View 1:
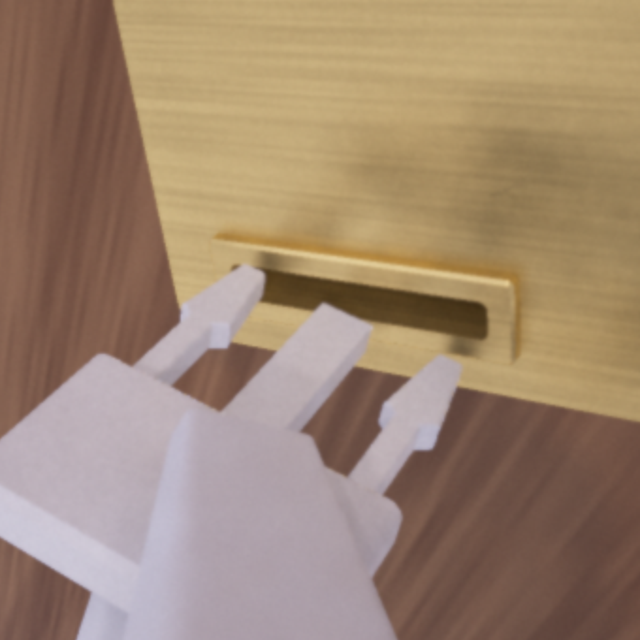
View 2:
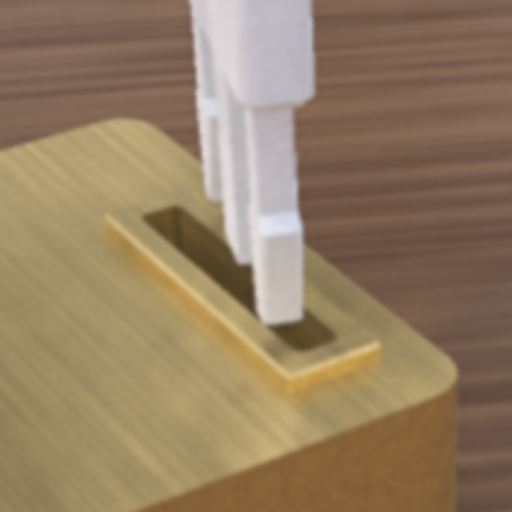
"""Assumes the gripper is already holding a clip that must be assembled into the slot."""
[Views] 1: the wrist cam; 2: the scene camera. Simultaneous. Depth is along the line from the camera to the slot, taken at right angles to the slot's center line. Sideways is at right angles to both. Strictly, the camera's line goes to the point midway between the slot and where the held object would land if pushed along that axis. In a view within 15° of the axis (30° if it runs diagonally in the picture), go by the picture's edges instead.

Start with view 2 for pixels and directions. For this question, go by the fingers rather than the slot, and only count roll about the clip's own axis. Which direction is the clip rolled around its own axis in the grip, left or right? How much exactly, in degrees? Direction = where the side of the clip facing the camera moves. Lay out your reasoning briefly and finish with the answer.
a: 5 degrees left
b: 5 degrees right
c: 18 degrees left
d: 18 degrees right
Across its leading end, its midline runs from (232, 253) to (270, 247)
Square in the fingers, that would run from (232, 250) to (271, 250)
So it's rolled about 18° right
Final answer: d
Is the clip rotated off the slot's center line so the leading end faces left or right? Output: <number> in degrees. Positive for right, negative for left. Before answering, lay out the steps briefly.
Leading end at (251, 250)
20 mm back along its center line: (240, 73)
If it were straight, that would be at (240, 73)
The difference has a component of 0.0 px right
At about 10.05 px/mm, that's 0.0 / 10.05 = 0.0 mm
Its tail end leans asin(0.0 / 20) = 0° that way
Final answer: 0
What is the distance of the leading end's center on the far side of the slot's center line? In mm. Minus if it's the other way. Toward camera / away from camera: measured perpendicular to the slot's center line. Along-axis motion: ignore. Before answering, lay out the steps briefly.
View 2: leading end at (251, 250), slot at (234, 274)
View 1: leading end at (346, 325), slot at (352, 300)
Let g be the gap along the axis, d the offset away from view 2's camera, and s the offset to the right in view 2
s ≈ 2.0 mm
In view 2 it looks 2.4 mm out along the axis: 0.86 g + 0.5 d = 2.4
In view 1 it looks 1.5 mm across the axis (right is positive): 0.98 d + 0.21 s = 1.5
Solving: g = 2.1 mm, d = 1.1 mm
Final answer: 1.1
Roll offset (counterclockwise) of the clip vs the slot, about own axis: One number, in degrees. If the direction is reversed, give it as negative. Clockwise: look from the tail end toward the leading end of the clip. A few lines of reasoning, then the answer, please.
Across its leading end, its midline runs from (232, 253) to (270, 247)
Matched to the slot, that would run from (234, 255) to (268, 244)
So it's rolled about 18° clockwise
Final answer: -18
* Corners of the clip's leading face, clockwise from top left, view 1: (242, 262), (463, 365), (454, 390), (238, 288)
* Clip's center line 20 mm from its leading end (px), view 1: (263, 419)
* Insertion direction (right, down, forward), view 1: [0.50, -0.53, 0.69]
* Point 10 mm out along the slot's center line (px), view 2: (229, 189)
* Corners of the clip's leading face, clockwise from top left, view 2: (204, 188), (241, 183), (303, 319), (263, 325)
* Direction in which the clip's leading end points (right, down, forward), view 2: [0.02, 0.77, 0.64]
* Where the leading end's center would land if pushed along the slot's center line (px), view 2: (252, 268)
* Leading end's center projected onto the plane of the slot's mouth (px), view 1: (354, 316)
